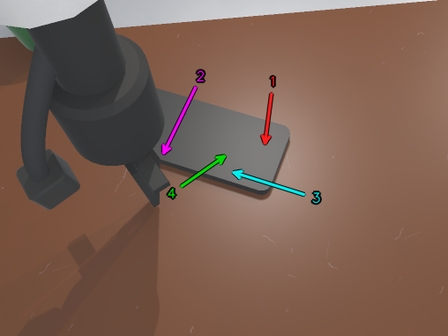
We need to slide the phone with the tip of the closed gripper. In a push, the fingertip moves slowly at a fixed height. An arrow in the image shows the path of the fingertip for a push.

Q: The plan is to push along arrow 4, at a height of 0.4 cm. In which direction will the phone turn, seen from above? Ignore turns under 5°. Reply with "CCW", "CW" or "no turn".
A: CCW
